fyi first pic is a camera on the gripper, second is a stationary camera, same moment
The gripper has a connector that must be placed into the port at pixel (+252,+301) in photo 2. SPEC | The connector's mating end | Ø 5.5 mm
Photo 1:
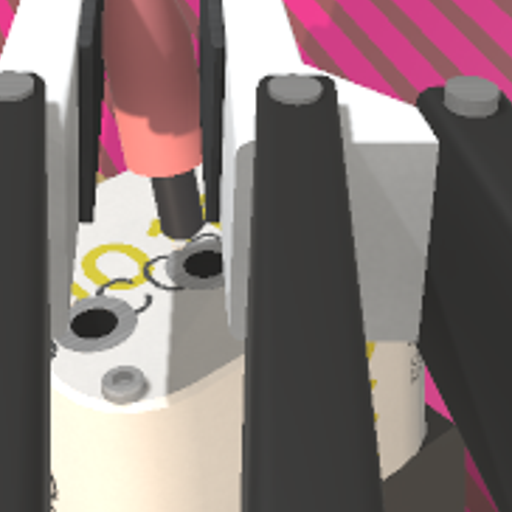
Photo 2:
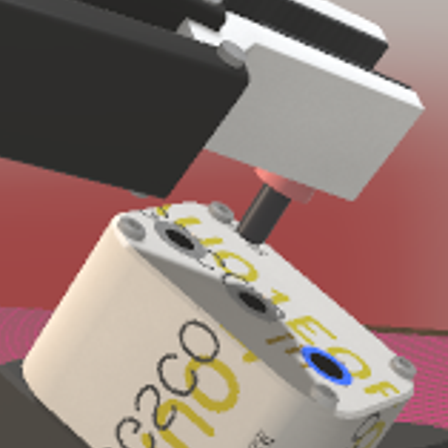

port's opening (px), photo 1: (205, 264)
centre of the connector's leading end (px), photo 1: (184, 231)
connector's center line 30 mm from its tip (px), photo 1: (140, 10)
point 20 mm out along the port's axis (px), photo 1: (194, 131)
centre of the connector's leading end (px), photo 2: (247, 238)
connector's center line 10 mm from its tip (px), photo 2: (278, 190)
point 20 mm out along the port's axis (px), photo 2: (313, 210)
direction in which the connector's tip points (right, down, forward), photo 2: [-0.52, 0.80, 0.28]
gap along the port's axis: 0.0099 m
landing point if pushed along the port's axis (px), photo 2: (218, 284)
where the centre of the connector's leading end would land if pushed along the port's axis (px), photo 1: (190, 297)
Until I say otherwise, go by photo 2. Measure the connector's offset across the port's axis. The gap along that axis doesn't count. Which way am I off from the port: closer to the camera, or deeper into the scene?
Closer to the camera.
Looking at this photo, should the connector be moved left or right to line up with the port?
It should be moved right.
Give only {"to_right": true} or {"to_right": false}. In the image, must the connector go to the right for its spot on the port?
{"to_right": true}
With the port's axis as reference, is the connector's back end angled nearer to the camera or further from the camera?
further
